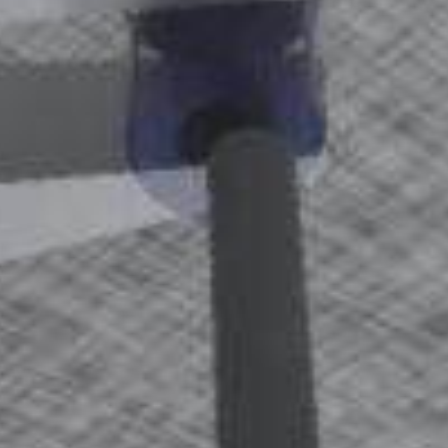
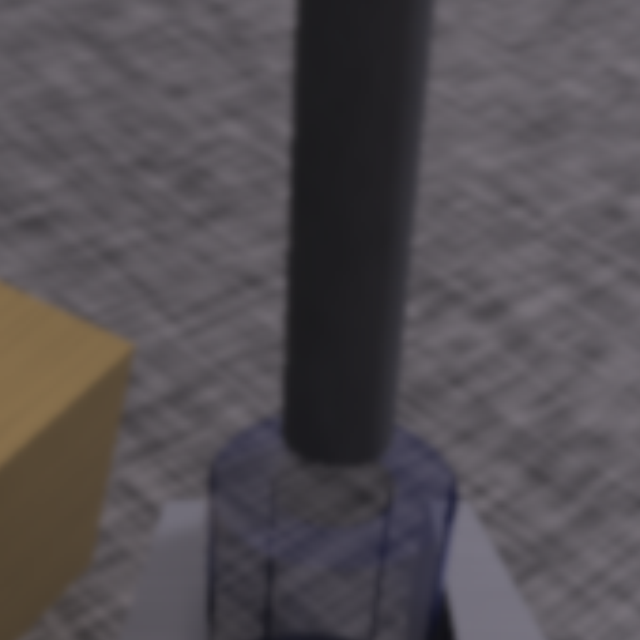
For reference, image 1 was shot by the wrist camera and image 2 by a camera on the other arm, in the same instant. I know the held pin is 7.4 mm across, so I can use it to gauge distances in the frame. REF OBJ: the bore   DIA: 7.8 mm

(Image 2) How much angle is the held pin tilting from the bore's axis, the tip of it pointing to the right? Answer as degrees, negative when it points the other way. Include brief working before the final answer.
Tip at [337, 432]
20 mm back along its center line: [355, 148]
If it were straight, that would be at [364, 151]
The difference has a component of 8.7 px to the left
At about 17.8 px/mm, that's 8.7 / 17.8 = 0.5 mm
Its tail end leans asin(0.5 / 20) = 1° that way, so its tip points to the right
Answer: 1
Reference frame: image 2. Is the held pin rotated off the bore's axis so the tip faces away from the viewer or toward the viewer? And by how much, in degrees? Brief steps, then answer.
Tip at [337, 432]
20 mm back along its center line: [355, 148]
If it were straight, that would be at [364, 151]
The difference has a component of 2.4 px away from the viewer
At about 8.49 px/mm, that's 2.4 / 8.49 = 0.3 mm
Its tail end leans asin(0.3 / 20) = 1° that way, so its tip points toward the viewer
Answer: toward, 1 degree
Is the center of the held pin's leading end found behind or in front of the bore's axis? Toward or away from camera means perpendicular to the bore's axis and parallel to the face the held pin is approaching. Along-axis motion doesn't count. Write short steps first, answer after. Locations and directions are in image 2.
Image 2: tip at [337, 432], bore at [332, 485]
Image 1: tip at [251, 165], bore at [223, 144]
Let g be the gap along the axis, d the offset away from image 2's camera, and s the offset to the right in image 2
s ≈ 0.0 mm
In image 2 it looks 3.4 mm out along the axis: 0.77 g + 0.64 d = 3.4
In image 1 it looks 2.2 mm across the axis (right is positive): 1.0 d - 0.08 s = 2.2
Solving: g = 2.6 mm, d = 2.2 mm
Answer: behind
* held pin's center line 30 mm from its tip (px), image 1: [266, 427]
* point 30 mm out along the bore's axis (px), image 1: [229, 407]
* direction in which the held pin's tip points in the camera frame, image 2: [0.02, 0.75, 0.67]
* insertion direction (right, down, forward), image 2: [0.00, 0.73, 0.68]
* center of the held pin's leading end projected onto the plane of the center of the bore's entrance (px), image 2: [334, 464]
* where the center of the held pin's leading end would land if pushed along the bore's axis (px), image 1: [250, 145]
